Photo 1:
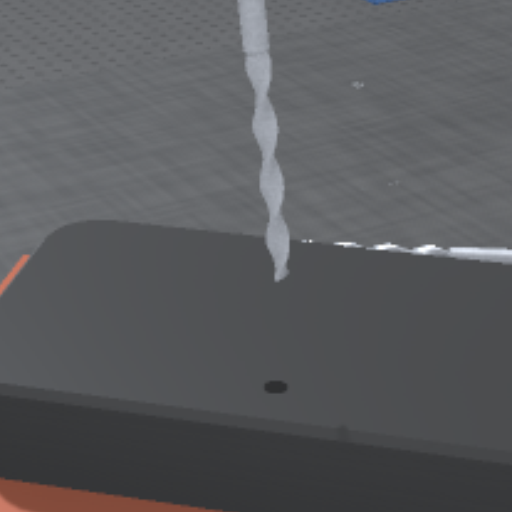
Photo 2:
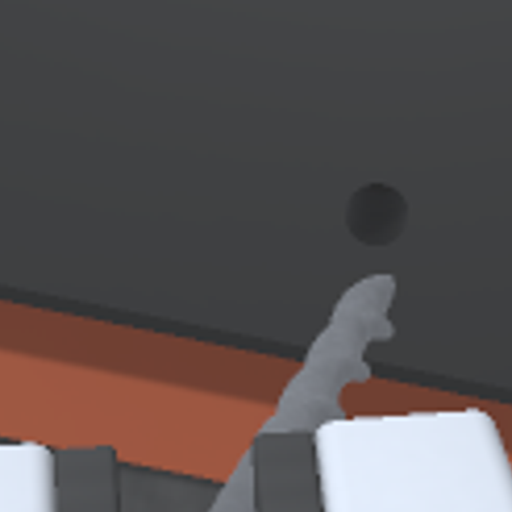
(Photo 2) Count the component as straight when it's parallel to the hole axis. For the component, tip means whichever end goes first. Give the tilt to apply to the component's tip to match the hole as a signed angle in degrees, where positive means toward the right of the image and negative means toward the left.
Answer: -7°

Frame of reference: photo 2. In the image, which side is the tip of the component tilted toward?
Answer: Right

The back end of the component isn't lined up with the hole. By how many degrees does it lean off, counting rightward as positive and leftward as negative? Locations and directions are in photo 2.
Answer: -7°
